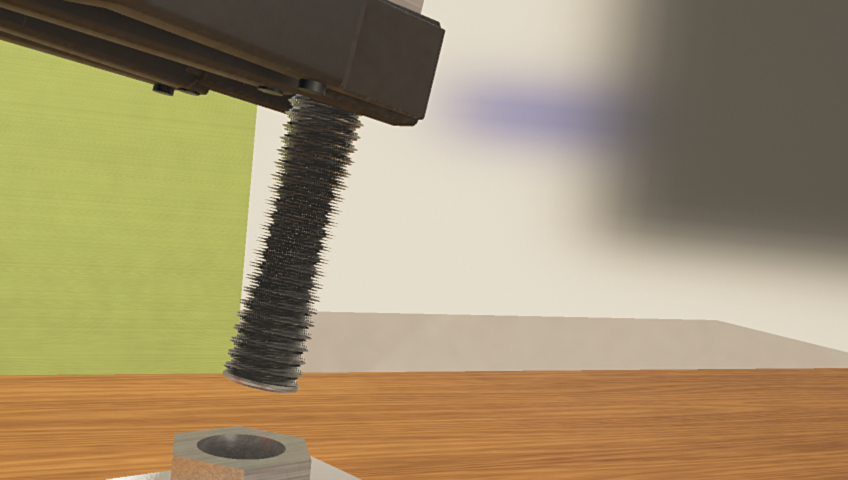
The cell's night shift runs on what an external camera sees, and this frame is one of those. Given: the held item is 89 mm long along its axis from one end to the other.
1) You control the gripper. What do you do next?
Swing the held item's top 9° left and 4° towards the camera, pivoting on its tip. Shift the held item 3 mm left and 2 mm towards the camera. Then slide it straight in.
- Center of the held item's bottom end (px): [259, 383]
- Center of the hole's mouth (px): [241, 446]
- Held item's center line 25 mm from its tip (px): [289, 261]
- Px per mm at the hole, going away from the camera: 1.5
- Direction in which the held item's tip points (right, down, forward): [-0.23, 0.97, -0.02]
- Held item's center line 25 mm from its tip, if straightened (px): [270, 258]
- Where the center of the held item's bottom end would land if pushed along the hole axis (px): [254, 443]
